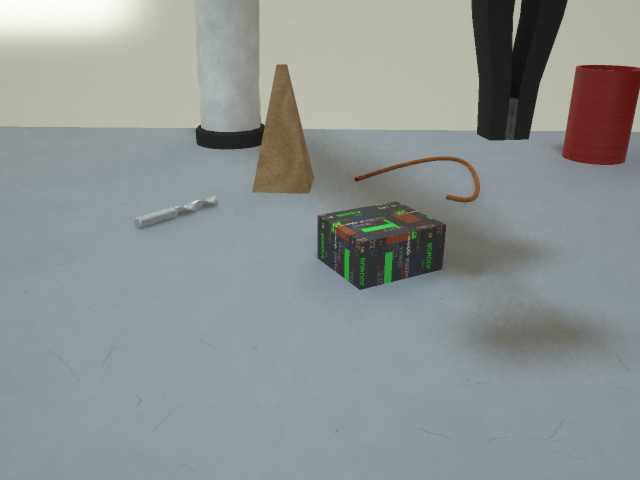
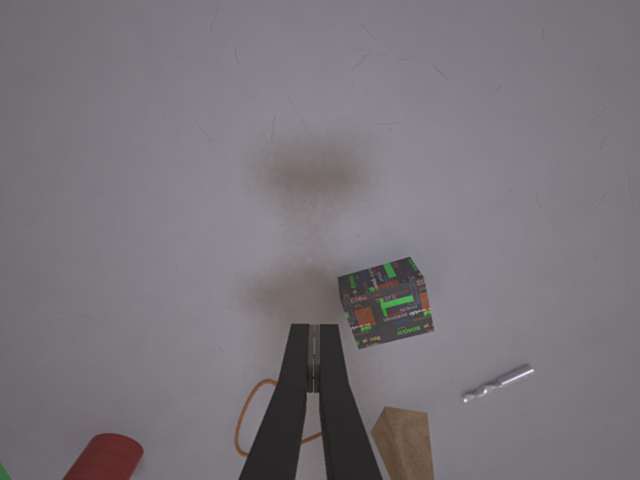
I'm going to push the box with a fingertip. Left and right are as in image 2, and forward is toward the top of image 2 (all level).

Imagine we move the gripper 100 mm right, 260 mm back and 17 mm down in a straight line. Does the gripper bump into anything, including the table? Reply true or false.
true
